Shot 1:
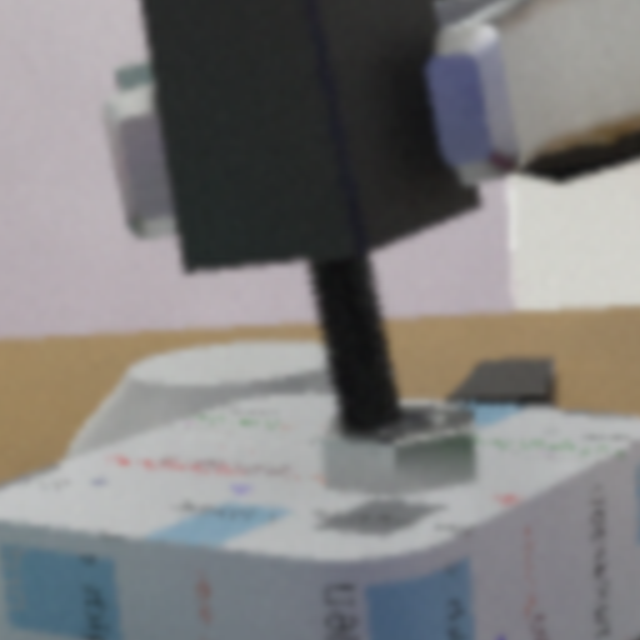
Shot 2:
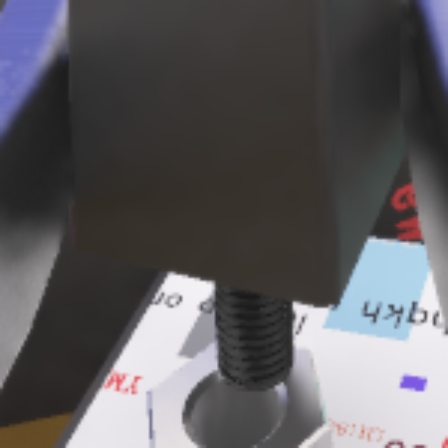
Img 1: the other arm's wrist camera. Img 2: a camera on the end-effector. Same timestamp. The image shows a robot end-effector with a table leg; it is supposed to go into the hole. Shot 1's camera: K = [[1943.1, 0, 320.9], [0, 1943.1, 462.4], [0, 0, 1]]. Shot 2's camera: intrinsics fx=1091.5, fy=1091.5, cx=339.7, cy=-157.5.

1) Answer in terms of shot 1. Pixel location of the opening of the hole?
(398, 421)
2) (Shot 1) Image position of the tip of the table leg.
(372, 425)
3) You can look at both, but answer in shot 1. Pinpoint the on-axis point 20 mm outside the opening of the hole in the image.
(386, 248)
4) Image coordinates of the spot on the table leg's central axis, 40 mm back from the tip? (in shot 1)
(300, 72)
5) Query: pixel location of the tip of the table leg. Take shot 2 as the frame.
(255, 363)
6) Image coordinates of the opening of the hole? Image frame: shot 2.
(235, 406)
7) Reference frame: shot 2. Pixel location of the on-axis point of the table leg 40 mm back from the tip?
(245, 18)
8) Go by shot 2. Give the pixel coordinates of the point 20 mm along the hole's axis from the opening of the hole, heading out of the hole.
(202, 248)
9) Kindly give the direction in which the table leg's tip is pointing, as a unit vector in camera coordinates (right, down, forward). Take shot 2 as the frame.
[0.00, 0.94, 0.33]
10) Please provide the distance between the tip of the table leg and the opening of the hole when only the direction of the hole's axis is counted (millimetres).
0.6 mm
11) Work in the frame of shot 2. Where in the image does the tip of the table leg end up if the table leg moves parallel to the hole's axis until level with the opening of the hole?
(256, 367)
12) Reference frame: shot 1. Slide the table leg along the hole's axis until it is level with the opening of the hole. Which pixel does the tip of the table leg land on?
(372, 430)
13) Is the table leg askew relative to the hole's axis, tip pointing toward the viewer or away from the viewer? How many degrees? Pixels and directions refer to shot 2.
toward, 1 degree
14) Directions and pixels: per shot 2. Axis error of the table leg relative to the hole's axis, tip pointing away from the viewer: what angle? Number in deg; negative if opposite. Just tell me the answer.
-1
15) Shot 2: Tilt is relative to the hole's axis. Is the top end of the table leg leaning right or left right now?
Right
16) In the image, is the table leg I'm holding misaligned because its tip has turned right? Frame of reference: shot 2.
No
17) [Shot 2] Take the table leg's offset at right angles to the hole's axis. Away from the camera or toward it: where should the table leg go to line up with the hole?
Toward it
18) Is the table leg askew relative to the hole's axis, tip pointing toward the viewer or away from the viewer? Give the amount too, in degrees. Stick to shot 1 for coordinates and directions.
0 degrees
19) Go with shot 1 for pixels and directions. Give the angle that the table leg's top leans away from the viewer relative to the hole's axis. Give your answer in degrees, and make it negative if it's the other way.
0
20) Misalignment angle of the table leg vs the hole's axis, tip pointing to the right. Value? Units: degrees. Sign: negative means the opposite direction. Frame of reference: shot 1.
7
